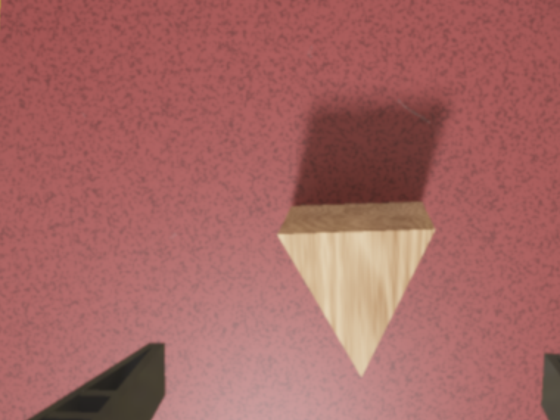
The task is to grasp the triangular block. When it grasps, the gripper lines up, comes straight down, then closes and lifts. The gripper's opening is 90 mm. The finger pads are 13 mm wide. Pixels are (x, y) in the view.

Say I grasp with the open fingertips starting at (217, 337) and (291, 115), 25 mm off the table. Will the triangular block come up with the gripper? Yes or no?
No
